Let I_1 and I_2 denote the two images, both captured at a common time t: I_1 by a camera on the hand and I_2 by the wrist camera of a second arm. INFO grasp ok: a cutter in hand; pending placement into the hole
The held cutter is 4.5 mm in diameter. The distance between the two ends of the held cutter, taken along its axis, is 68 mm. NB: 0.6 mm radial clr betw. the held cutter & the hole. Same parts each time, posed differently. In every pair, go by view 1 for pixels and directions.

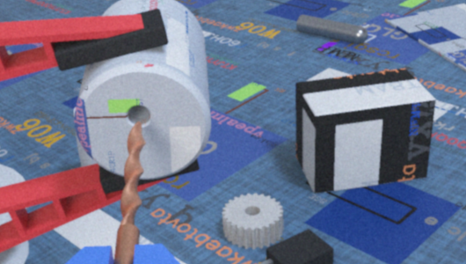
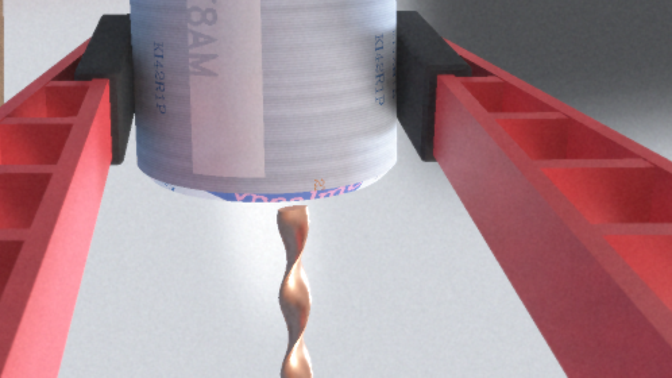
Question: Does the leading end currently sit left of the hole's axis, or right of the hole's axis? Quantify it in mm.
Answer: 0.0 mm

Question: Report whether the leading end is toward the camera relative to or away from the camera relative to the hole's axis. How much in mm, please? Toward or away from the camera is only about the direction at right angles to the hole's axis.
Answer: 0.0 mm
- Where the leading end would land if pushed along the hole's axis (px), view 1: (138, 116)

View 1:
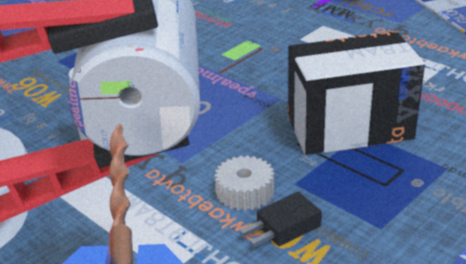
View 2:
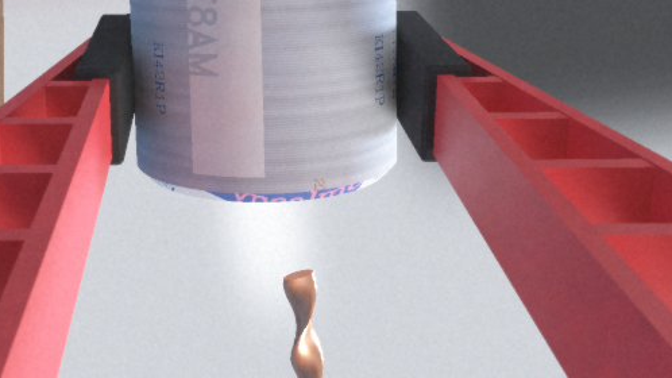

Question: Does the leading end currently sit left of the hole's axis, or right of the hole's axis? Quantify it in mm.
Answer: Left, 2.0 mm
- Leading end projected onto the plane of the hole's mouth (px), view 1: (122, 97)

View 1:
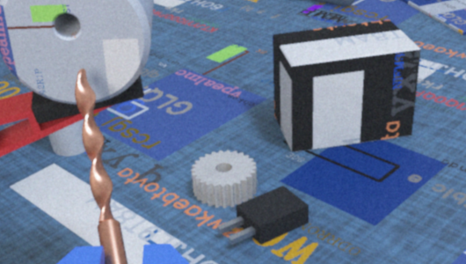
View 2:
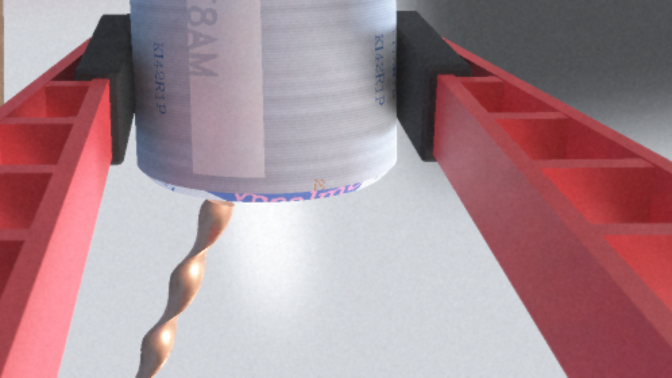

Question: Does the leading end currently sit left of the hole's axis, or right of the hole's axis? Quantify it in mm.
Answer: Right, 5.8 mm

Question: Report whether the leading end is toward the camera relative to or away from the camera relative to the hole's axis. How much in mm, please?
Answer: Away, 7.9 mm
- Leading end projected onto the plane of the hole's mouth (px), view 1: (84, 64)

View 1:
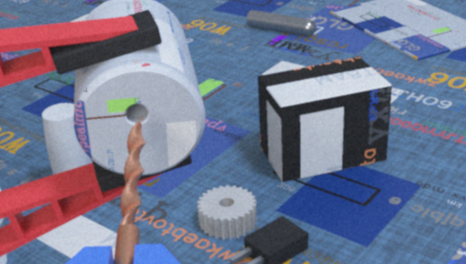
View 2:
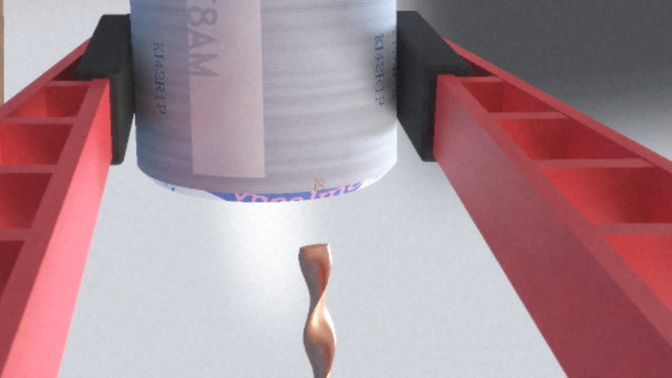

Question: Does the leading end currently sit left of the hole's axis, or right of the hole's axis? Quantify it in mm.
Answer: Left, 0.2 mm

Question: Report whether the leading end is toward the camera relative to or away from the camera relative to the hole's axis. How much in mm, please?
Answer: Toward, 2.9 mm
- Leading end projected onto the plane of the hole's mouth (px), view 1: (135, 105)

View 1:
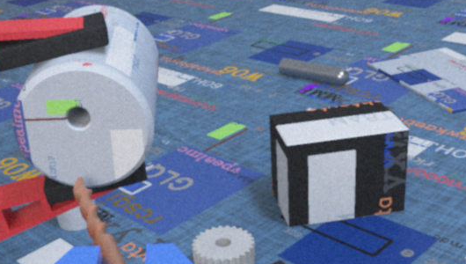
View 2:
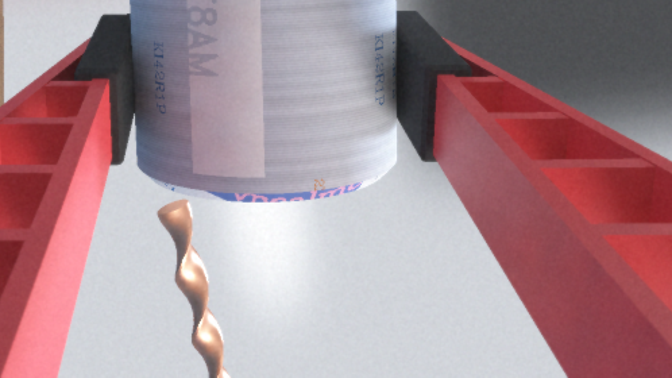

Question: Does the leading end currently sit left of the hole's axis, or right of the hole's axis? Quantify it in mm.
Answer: Right, 4.5 mm

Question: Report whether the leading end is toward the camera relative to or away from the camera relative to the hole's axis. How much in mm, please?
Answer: Away, 16.0 mm
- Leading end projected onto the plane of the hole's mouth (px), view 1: (81, 176)
